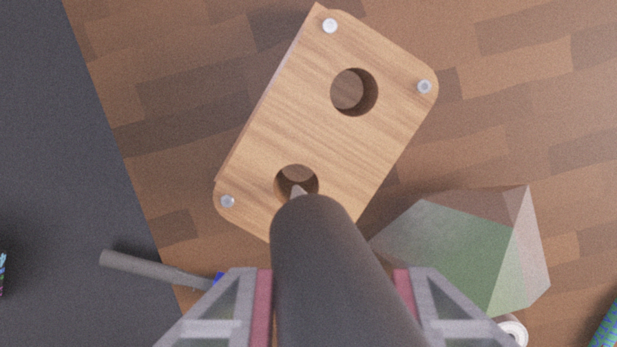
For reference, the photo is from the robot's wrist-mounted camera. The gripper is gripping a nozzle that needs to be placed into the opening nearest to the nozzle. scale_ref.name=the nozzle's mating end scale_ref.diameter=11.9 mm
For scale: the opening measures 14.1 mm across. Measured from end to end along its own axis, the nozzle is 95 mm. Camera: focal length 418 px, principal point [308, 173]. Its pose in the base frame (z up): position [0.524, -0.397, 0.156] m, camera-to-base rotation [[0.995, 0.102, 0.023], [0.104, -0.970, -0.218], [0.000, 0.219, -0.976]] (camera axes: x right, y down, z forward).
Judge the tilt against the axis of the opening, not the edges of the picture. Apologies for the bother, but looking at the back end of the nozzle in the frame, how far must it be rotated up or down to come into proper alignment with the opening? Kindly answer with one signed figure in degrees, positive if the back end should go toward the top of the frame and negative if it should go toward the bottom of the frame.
+2°

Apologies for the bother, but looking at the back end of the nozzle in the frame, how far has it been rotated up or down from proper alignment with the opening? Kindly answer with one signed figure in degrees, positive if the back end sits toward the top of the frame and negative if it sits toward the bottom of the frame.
-2°

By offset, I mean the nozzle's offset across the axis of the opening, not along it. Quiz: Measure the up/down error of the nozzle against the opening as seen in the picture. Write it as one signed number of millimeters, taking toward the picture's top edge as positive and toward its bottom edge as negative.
-1 mm

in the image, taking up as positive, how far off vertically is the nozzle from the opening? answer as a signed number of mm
-1 mm

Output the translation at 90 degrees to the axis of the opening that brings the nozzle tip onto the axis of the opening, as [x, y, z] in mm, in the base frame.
[-0.1, 0.6, 0.0]

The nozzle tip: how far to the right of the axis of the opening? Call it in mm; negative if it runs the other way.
0

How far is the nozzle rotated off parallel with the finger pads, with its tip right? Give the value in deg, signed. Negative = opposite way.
-7

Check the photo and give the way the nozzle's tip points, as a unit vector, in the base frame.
[-0.12, 0.02, -0.99]

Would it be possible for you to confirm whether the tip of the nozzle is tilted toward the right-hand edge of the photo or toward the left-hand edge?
It is tilted toward the left-hand edge.

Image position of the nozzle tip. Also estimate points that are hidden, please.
[296, 188]

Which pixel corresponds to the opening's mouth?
[296, 186]

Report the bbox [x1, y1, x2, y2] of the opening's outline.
[273, 163, 319, 208]

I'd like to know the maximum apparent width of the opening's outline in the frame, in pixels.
46

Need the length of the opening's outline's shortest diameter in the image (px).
45

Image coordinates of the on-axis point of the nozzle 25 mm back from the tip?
[305, 217]

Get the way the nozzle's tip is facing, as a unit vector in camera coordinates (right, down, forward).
[-0.12, -0.25, 0.96]

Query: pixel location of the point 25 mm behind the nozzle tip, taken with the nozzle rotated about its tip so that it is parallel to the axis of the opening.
[293, 214]

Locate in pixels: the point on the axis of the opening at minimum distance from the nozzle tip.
[296, 186]

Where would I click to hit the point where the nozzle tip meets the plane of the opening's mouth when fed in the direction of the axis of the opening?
[296, 188]

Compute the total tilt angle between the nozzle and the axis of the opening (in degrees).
7
